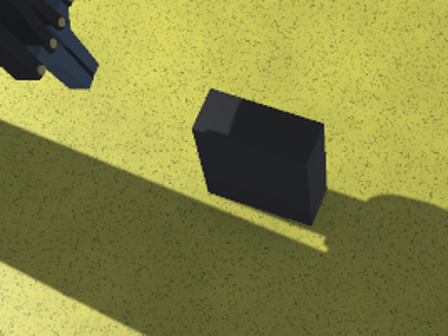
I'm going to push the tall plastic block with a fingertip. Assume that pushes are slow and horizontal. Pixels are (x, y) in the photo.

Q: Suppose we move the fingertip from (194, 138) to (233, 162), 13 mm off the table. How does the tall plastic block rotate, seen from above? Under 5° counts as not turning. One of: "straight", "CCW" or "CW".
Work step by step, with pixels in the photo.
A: In the photo, it goes mostly right.
The center of mass is at (263, 159). Projected to the push's height, it's at (266, 181).
The push's line passes through the center of mass.
Pushing right, through the center of mass, slides it with almost no turn.
Answer: straight
